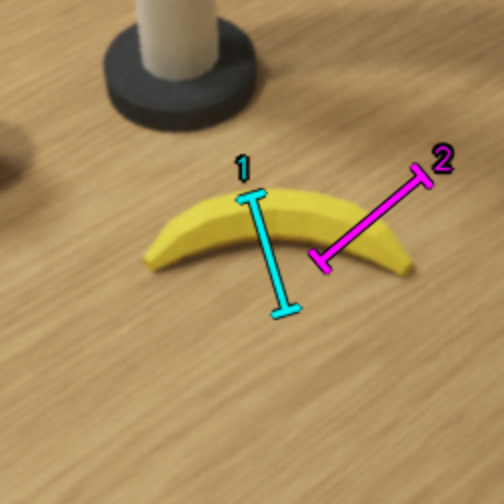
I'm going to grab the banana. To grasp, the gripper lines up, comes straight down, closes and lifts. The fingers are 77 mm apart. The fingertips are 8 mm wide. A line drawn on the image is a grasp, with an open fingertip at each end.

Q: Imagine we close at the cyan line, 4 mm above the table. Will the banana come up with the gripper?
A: Yes.
